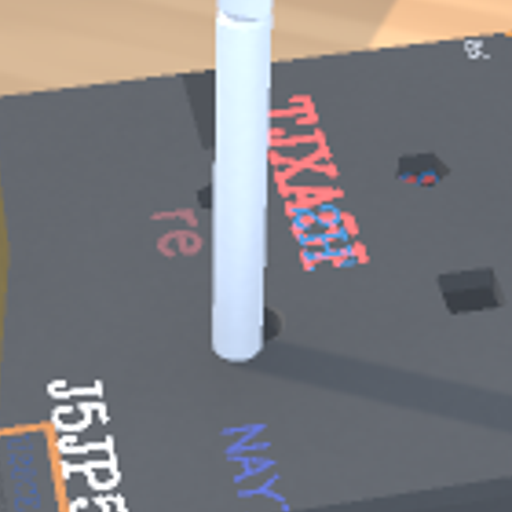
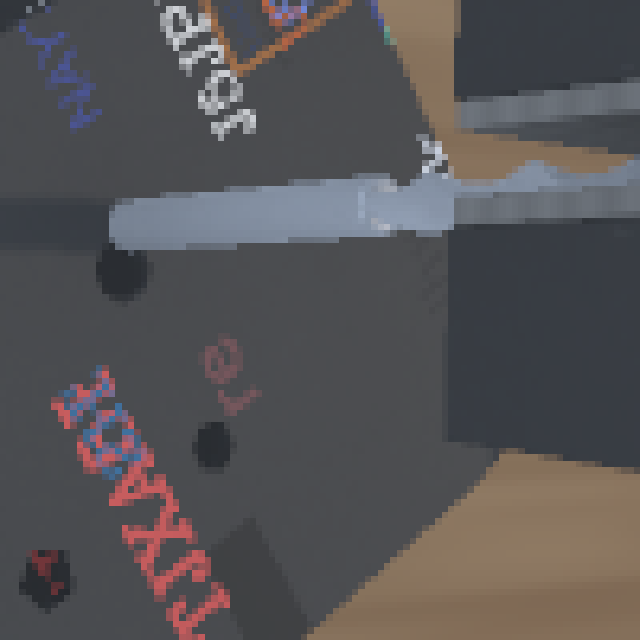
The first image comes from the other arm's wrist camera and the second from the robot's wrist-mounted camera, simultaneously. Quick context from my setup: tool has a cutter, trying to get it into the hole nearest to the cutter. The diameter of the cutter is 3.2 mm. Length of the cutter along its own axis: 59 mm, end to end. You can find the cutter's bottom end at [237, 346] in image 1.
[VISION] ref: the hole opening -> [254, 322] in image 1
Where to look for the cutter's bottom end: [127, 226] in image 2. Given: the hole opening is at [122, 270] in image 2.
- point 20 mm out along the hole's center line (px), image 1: [249, 75]
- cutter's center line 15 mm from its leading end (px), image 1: [241, 166]
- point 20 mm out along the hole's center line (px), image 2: [317, 261]
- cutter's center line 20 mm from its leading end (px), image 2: [311, 211]
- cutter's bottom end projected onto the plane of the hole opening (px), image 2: [125, 226]
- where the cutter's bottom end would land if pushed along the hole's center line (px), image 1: [237, 349]
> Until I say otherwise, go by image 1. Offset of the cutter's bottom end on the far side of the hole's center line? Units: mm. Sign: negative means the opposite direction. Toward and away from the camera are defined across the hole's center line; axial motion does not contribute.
-2.5
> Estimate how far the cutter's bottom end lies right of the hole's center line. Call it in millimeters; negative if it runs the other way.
-1.2
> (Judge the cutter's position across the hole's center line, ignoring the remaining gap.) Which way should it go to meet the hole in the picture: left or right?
Right
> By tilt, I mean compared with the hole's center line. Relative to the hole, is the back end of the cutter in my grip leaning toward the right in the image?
Yes
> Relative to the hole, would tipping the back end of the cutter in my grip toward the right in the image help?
No
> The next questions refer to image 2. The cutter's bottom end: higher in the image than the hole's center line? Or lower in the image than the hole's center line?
higher
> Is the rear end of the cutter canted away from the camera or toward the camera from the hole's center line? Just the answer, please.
toward
